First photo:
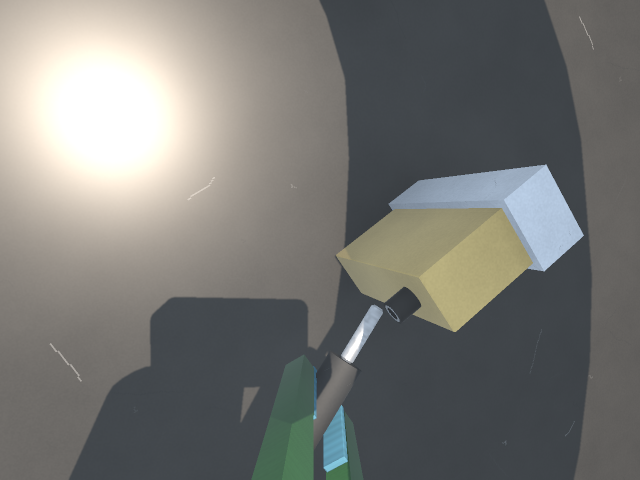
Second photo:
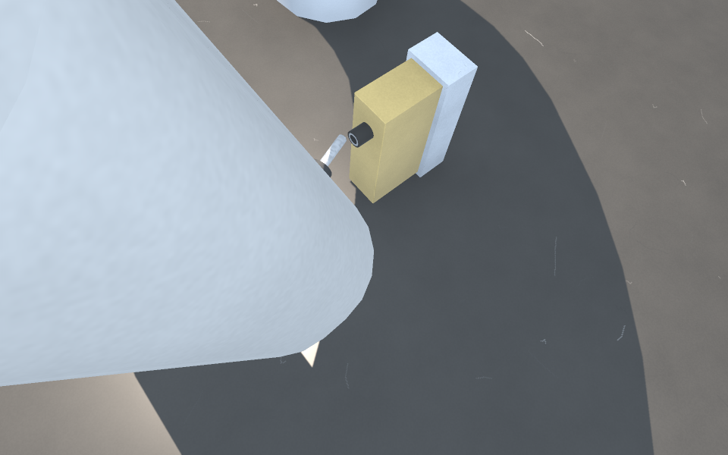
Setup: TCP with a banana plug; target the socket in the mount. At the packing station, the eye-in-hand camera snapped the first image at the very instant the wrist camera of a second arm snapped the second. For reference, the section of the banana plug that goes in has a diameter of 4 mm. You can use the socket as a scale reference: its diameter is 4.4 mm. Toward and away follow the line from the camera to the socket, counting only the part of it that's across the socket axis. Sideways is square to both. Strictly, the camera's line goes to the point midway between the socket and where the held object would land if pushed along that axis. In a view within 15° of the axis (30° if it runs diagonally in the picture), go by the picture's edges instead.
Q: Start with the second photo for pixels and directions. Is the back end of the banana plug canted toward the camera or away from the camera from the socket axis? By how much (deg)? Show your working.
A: Tip at [343, 137]
10 mm back along its center line: [330, 154]
If it were straight, that would be at [324, 149]
The difference has a component of 1.4 px toward the camera
At about 0.84 px/mm, that's 1.4 / 0.84 = 1.7 mm
Its back end leans asin(1.7 / 10) = 10° that way, so its tip points away from the camera
Final answer: Toward, 10°
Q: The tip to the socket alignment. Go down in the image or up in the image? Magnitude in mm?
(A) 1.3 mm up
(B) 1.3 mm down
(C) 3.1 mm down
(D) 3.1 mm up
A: C
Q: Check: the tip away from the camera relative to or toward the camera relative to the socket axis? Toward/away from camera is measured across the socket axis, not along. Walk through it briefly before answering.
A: The second photo: tip at [343, 137], socket at [353, 139]
The first photo: tip at [378, 307], socket at [392, 313]
Let g be the gap along the axis, d the offset away from the second photo's camera, and s the offset downward in the second photo
s ≈ -3.1 mm
In the second photo it looks 3.1 mm out along the axis: 0.92 g + 0.4 d = 3.1
In the first photo it looks -4.0 mm across the axis (down is positive): -0.81 d + 0.58 s = -4.0
Solving: g = 2.2 mm, d = 2.7 mm
Final answer: Away
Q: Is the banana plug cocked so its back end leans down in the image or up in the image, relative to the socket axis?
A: Down
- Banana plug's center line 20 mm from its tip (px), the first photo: [342, 366]
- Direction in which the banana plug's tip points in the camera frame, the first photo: [0.53, -0.84, 0.12]
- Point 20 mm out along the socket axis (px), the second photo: [315, 164]
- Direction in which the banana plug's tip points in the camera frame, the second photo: [0.49, -0.77, 0.40]
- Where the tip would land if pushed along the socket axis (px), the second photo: [347, 134]
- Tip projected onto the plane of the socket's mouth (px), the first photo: [384, 302]
